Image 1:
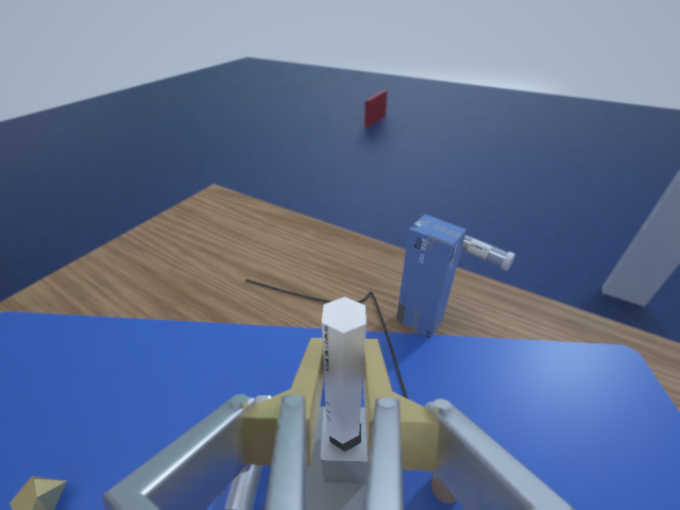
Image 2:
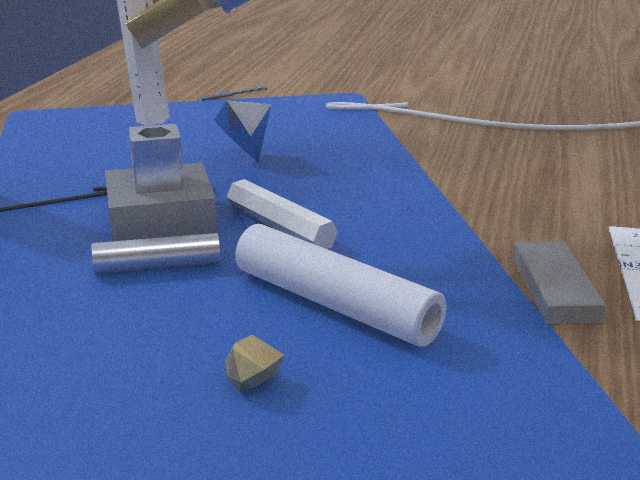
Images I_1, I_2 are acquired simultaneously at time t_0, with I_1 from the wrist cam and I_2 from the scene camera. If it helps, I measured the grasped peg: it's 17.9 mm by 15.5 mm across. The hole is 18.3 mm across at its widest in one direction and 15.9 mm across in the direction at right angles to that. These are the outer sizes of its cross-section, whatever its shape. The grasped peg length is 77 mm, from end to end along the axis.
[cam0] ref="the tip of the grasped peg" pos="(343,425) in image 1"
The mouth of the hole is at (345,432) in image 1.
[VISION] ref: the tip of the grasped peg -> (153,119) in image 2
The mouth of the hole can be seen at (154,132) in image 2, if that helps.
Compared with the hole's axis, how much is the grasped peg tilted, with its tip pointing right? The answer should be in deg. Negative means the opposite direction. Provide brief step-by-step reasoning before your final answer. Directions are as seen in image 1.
Tip at (343,425)
50 mm back along its center line: (343,360)
If it were straight, that would be at (342,368)
The difference has a component of 1.9 px right
At about 2.5 px/mm, that's 1.9 / 2.5 = 0.8 mm
Its tail end leans asin(0.8 / 50) = 1° that way, so its tip points left
So: -1
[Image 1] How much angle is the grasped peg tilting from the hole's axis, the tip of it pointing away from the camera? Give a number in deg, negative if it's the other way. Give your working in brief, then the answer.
Tip at (343,425)
50 mm back along its center line: (343,360)
If it were straight, that would be at (342,368)
The difference has a component of 7.5 px farther from the camera
At about 2.21 px/mm, that's 7.5 / 2.21 = 3.4 mm
Its tail end leans asin(3.4 / 50) = 4° that way, so its tip points closer to the camera
So: -4
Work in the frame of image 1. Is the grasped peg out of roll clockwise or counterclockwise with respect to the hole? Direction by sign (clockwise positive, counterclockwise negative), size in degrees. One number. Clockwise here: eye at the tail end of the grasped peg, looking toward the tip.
0
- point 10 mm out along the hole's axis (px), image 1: (345,423)
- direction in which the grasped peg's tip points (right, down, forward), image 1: [0.00, 0.81, 0.59]
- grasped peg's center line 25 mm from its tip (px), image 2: (146,74)
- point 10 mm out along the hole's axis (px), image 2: (152,114)
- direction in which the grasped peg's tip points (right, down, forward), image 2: [0.06, 0.89, 0.45]
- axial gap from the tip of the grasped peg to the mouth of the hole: 7.5 mm
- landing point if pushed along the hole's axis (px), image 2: (154,133)
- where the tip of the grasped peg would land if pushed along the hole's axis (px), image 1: (343,431)
